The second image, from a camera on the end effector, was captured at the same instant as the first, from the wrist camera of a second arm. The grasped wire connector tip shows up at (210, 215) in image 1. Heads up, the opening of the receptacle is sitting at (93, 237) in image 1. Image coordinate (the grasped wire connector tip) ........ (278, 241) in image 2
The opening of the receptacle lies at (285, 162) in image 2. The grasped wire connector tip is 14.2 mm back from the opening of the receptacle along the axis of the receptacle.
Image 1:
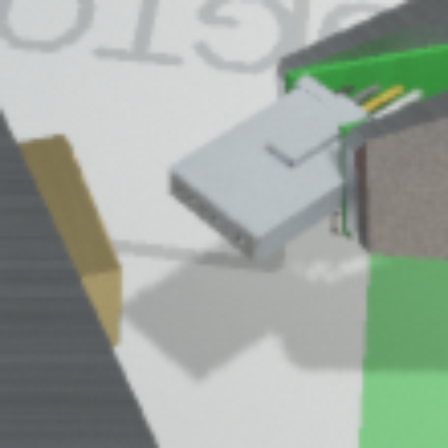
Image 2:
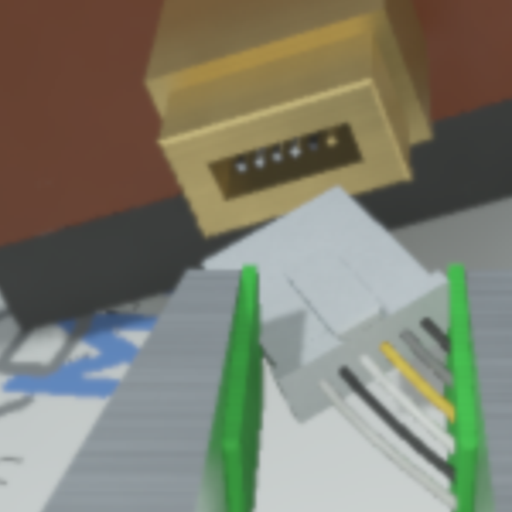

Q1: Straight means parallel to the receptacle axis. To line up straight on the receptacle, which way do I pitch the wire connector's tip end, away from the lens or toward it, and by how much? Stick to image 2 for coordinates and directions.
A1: Toward the lens, 13°
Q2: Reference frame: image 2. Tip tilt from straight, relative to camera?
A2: 13° away from the camera.
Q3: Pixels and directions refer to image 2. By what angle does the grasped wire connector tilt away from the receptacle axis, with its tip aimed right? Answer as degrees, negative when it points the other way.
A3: -21
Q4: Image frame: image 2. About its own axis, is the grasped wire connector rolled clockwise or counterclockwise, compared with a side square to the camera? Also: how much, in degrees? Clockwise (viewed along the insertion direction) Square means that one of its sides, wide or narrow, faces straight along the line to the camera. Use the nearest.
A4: clockwise, 12°
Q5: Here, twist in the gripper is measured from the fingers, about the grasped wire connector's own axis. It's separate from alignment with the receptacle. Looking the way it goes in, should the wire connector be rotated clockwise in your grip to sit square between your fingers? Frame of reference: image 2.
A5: Yes
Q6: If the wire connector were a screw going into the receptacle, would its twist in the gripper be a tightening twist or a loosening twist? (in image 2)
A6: It would be a loosening twist of 22 degrees.
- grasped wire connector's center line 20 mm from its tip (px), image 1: (331, 138)
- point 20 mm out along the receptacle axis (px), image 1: (257, 207)
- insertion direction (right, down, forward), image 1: [-0.98, 0.16, -0.11]
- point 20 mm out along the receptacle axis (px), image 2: (275, 277)
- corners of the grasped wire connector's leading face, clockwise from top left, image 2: (201, 261), (337, 184), (354, 221), (220, 298)
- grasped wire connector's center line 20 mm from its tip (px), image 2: (356, 332)
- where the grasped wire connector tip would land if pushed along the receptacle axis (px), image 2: (285, 161)
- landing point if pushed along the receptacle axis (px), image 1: (93, 236)
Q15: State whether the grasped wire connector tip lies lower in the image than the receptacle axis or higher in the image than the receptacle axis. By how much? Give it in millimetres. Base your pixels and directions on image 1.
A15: higher, 0.1 mm
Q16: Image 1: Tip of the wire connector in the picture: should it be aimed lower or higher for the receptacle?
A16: higher
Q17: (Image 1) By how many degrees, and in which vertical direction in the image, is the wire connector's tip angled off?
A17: 19° down
